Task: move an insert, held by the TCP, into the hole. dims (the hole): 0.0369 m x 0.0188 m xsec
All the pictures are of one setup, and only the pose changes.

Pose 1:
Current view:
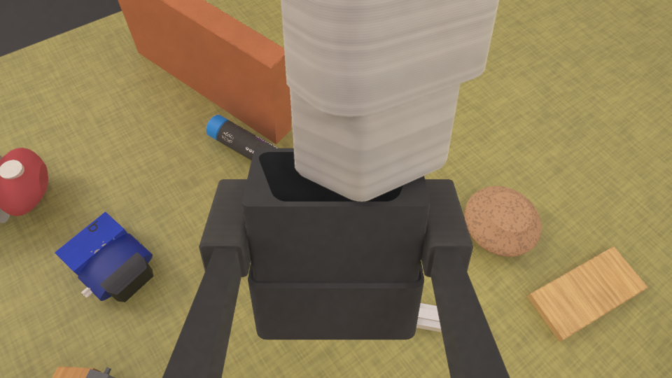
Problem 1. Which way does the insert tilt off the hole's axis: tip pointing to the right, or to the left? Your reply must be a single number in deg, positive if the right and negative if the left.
0
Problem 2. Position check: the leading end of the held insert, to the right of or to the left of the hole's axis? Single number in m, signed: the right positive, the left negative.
0.0101
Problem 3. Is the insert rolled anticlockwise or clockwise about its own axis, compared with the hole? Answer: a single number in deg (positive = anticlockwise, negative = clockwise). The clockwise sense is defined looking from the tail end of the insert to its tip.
34
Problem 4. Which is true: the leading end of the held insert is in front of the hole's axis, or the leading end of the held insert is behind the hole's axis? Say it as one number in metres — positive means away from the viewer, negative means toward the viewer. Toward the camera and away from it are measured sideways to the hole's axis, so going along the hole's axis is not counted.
0.0016
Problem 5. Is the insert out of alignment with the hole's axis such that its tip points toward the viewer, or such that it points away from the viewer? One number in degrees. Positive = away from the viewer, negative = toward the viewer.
0
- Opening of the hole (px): (336, 175)

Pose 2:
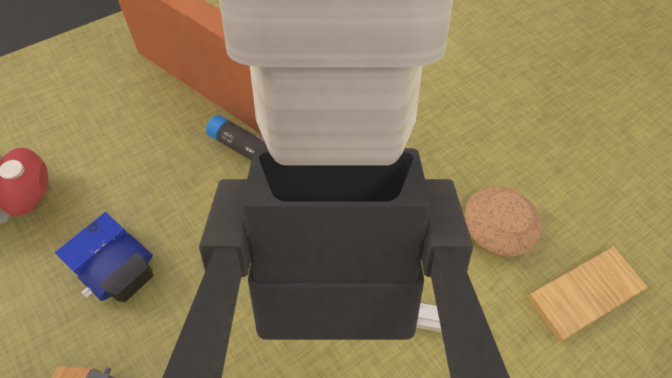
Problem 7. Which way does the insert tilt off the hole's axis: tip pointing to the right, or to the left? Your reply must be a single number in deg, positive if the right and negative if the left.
0
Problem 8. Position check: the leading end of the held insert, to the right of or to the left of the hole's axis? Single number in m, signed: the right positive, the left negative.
0.0000
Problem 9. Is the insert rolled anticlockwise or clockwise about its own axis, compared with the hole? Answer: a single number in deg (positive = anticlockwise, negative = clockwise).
0
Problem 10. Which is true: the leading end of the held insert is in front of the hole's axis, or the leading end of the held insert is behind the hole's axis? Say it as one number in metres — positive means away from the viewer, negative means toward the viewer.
0.0000
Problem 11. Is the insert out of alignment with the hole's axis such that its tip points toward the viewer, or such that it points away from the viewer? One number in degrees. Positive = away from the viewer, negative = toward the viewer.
0
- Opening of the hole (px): (336, 175)

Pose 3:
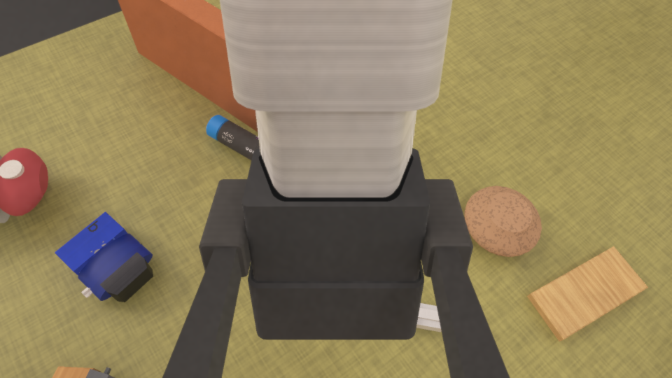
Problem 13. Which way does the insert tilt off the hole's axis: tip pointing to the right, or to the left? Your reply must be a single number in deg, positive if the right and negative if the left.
0
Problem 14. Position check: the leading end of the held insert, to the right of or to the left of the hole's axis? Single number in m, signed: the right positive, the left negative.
0.0000
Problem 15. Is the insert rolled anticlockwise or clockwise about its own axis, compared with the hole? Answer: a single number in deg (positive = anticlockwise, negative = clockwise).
0
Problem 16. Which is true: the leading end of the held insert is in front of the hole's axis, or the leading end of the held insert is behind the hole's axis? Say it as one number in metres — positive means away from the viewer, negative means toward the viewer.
0.0004
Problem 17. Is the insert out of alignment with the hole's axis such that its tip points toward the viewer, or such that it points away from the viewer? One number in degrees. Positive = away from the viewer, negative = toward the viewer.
0
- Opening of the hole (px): (336, 175)

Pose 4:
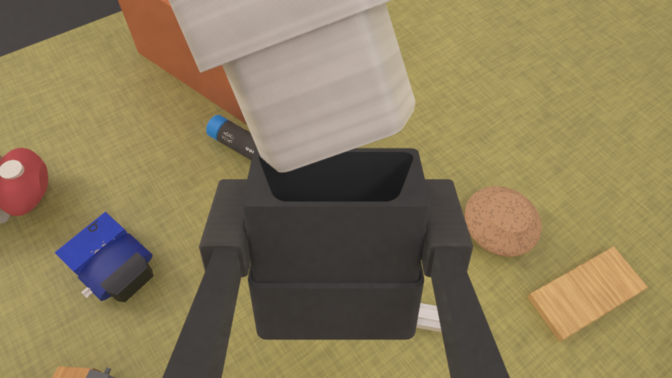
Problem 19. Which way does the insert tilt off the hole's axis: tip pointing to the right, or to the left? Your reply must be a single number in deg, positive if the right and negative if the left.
20
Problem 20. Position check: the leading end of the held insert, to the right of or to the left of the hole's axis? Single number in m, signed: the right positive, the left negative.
0.0007
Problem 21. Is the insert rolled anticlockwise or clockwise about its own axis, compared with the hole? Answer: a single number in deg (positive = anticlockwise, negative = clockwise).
4
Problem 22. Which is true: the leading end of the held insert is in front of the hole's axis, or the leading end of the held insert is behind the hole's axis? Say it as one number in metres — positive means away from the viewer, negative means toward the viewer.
-0.0040
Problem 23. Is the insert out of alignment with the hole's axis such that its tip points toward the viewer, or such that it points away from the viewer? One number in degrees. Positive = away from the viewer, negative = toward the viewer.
-20
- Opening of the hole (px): (336, 175)

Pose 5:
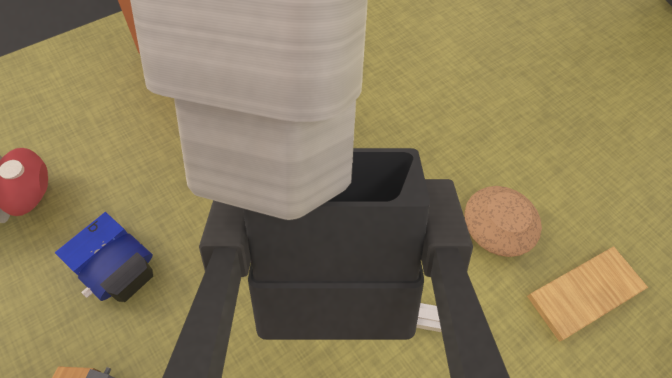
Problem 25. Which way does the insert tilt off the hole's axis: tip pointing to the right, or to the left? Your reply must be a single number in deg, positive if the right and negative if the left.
-3
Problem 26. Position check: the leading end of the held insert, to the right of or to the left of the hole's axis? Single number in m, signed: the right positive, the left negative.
-0.0168
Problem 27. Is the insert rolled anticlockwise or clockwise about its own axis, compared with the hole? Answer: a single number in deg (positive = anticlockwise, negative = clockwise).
-21
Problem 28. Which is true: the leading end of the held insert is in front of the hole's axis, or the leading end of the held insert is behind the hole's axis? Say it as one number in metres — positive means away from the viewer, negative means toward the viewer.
-0.0052
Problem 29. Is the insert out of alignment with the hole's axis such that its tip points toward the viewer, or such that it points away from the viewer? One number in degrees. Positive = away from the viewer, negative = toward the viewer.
-6
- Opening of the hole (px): (336, 175)

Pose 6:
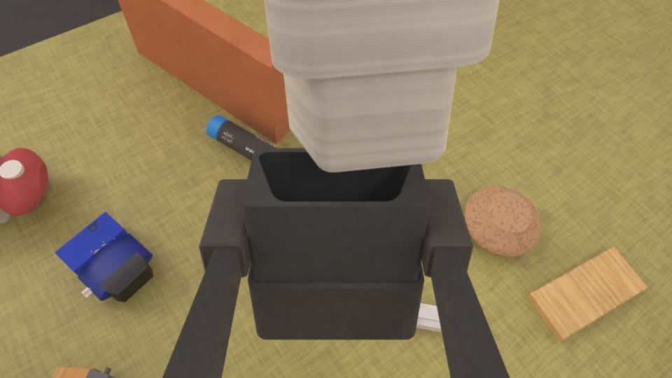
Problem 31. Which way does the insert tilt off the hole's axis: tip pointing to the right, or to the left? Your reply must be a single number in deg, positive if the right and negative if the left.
2
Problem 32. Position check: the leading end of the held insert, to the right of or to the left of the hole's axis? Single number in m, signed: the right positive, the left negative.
0.0084
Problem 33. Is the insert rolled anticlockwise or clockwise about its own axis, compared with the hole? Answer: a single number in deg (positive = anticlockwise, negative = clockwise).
7
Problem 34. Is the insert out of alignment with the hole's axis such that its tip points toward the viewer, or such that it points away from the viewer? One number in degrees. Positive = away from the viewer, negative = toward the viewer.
2
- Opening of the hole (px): (336, 175)

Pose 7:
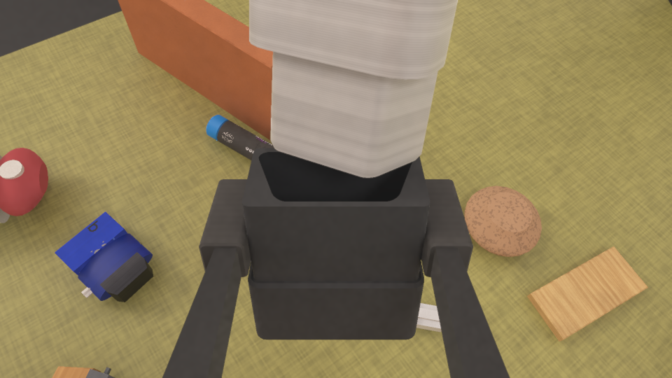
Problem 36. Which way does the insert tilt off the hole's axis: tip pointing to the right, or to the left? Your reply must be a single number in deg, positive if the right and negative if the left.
-5
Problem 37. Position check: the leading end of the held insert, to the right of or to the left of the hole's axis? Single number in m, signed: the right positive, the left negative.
0.0000
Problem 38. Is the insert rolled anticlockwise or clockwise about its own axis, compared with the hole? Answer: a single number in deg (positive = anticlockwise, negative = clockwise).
-27
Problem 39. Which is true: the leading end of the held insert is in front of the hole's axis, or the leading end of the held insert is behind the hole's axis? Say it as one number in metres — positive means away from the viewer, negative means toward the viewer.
0.0043
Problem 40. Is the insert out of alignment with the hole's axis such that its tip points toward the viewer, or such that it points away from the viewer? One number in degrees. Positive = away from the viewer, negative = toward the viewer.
-9
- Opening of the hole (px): (336, 175)
